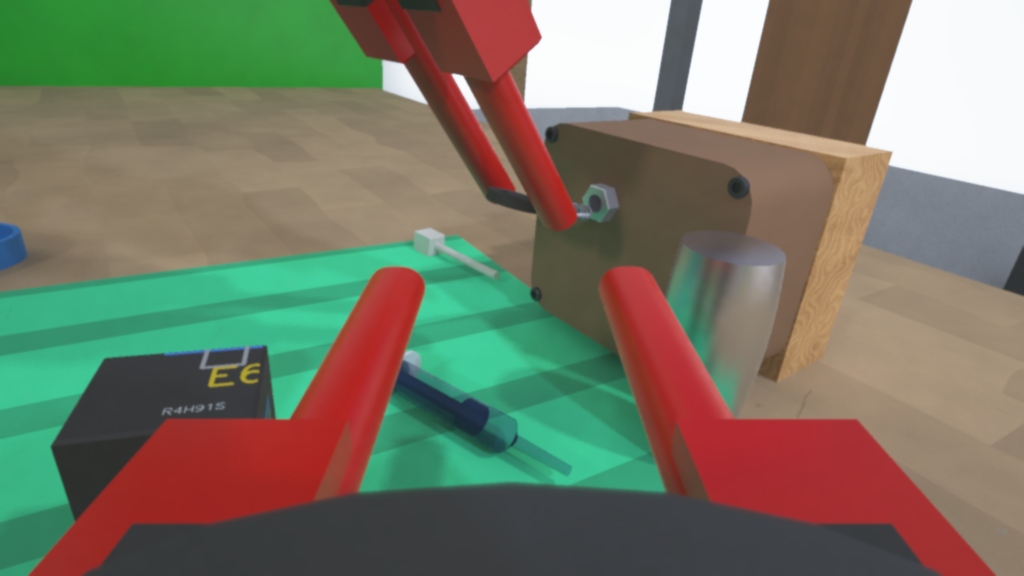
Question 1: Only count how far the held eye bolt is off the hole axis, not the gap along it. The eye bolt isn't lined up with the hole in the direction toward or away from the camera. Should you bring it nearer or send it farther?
Nearer
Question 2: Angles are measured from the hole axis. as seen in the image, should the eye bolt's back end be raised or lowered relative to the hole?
it should be lowered.
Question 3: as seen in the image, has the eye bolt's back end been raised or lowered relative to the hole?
it's been raised.
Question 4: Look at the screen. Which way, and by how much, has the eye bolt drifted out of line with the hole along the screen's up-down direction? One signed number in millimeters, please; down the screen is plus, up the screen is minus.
+2.9 mm
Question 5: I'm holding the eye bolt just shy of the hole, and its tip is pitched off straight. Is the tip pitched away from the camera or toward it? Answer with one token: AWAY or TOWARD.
AWAY
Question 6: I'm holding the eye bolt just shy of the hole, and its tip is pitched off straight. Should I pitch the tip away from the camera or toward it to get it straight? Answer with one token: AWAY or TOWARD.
TOWARD
